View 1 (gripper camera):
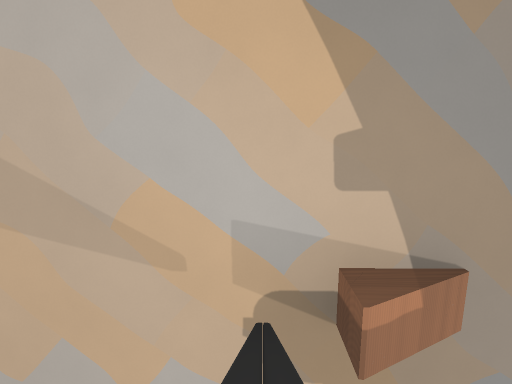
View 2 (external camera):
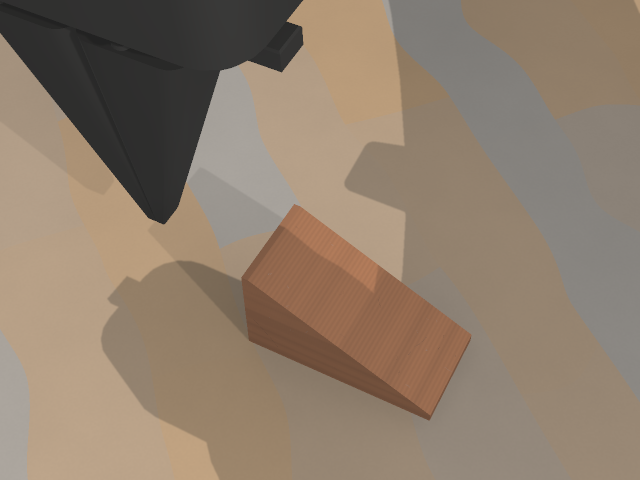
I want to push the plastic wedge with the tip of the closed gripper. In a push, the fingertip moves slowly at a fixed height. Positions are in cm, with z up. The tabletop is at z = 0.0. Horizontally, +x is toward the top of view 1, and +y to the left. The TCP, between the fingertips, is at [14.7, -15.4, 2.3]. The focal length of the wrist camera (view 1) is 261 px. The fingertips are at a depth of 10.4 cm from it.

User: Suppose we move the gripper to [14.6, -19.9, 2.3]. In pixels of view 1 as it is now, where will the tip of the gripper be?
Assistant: [378, 334]

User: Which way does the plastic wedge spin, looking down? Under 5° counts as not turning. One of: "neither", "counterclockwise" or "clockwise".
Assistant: neither
